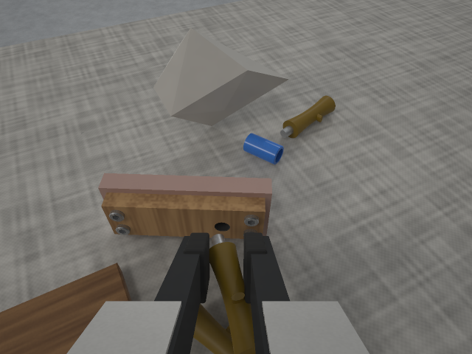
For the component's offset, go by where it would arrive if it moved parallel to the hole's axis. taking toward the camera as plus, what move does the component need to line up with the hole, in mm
-4.2 mm
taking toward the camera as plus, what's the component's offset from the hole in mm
+4.2 mm
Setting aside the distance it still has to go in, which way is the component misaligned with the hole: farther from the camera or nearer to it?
Nearer
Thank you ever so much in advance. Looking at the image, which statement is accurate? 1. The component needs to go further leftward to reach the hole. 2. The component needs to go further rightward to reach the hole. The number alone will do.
2
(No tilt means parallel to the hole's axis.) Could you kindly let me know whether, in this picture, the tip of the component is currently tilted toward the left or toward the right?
The tip is tilted toward the left.
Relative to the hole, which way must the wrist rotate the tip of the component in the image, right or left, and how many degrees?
Right, 19 degrees
